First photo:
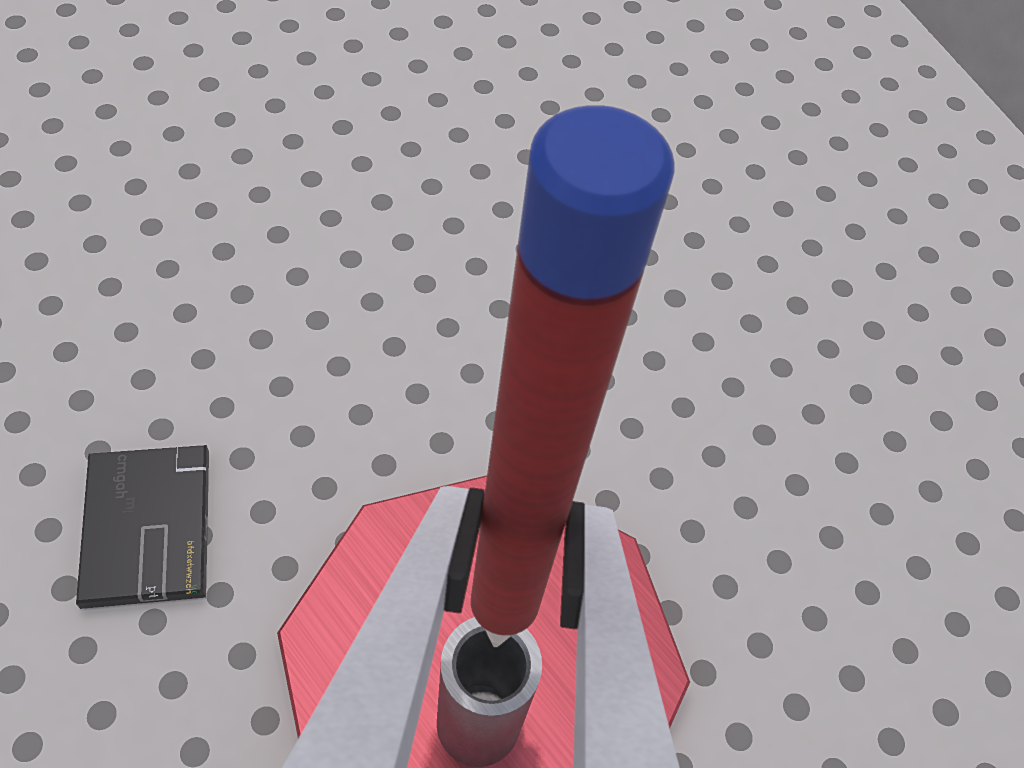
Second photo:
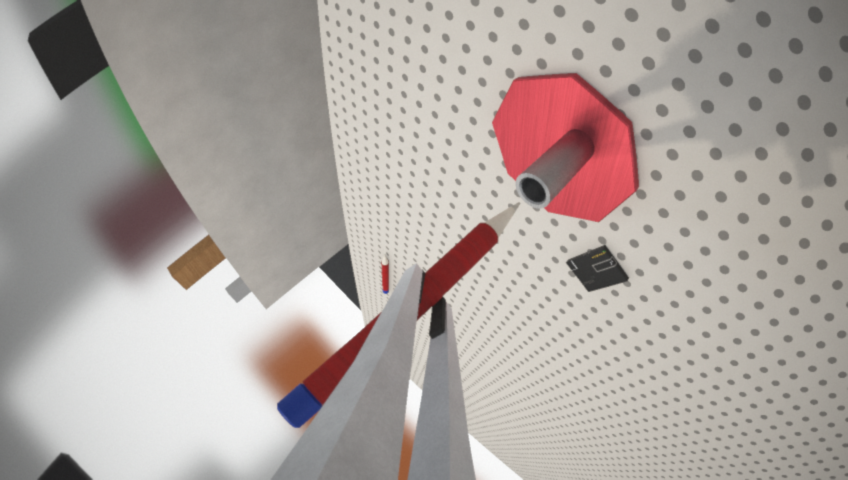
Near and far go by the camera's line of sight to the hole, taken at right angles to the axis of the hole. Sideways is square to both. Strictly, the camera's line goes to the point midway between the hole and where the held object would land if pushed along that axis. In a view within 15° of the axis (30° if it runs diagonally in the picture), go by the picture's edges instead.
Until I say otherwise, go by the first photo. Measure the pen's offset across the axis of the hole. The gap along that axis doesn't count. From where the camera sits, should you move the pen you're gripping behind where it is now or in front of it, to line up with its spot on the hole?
In front
